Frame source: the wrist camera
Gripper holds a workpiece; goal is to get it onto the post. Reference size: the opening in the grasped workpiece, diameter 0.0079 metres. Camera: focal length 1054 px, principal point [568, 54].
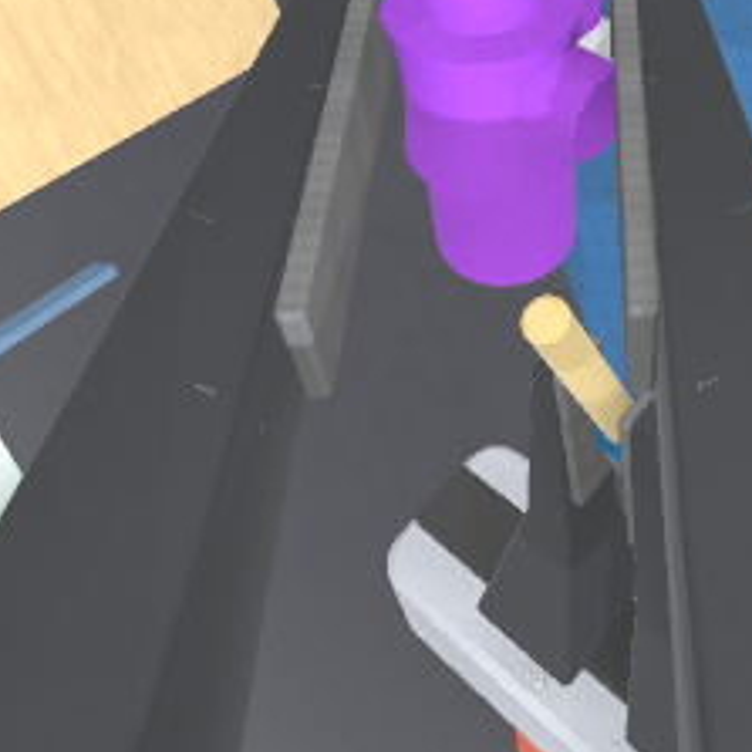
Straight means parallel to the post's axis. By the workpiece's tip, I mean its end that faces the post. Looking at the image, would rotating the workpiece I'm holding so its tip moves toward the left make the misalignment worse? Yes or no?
Yes
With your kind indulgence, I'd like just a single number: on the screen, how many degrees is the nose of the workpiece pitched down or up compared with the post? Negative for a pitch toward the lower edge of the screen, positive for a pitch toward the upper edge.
-12°
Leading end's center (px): [506, 229]
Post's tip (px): [543, 316]
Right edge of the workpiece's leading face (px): [575, 231]
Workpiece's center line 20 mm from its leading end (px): [494, 112]
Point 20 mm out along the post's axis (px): [498, 256]
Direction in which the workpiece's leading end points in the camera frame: [0.03, 0.74, 0.67]
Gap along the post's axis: 27 mm
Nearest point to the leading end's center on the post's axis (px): [480, 232]
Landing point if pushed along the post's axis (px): [565, 314]
